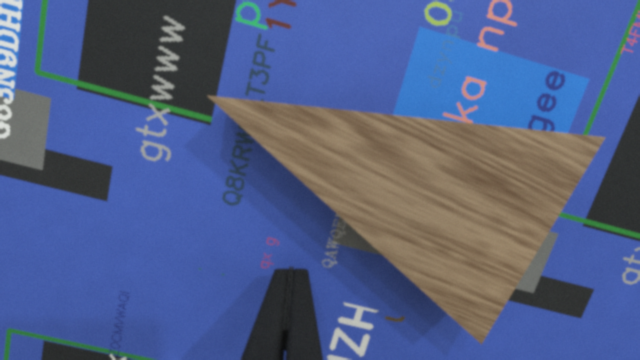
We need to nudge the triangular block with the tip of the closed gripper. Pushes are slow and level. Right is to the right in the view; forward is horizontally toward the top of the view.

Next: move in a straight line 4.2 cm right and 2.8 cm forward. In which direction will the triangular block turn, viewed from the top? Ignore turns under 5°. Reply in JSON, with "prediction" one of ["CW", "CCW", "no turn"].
{"prediction": "no turn"}

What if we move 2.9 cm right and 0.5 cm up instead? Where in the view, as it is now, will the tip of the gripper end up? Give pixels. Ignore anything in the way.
(373, 283)

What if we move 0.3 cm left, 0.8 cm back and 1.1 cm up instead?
(279, 317)
